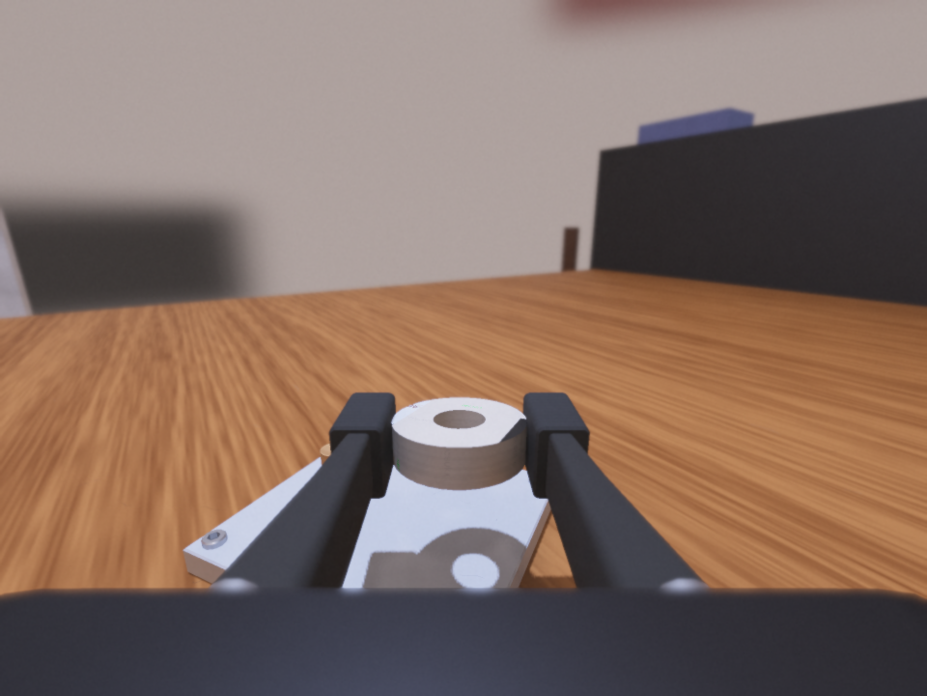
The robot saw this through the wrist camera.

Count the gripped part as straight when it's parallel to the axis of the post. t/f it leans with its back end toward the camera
false
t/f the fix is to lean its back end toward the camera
true
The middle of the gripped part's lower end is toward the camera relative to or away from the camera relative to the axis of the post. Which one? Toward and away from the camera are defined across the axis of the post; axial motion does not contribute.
Toward
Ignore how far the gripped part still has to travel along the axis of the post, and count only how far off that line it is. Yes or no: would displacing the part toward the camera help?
No
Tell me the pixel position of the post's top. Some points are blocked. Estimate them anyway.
(334, 449)
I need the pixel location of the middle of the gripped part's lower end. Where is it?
(459, 456)
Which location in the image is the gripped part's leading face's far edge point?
(449, 431)
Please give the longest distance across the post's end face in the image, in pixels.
30 px
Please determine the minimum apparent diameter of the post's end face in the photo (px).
14 px
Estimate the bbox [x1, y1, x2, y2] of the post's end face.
[319, 442, 349, 456]
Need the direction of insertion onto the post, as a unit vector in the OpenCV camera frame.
[0.00, 0.96, 0.30]
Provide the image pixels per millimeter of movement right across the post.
3.8
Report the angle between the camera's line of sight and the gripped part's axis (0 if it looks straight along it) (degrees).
64 degrees
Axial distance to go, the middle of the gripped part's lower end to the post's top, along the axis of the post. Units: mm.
7.2 mm
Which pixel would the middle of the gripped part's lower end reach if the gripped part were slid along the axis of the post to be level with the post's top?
(459, 484)
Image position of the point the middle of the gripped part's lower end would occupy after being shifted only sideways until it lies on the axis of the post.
(332, 424)
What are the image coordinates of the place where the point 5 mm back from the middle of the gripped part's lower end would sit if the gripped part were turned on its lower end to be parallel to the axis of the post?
(459, 437)
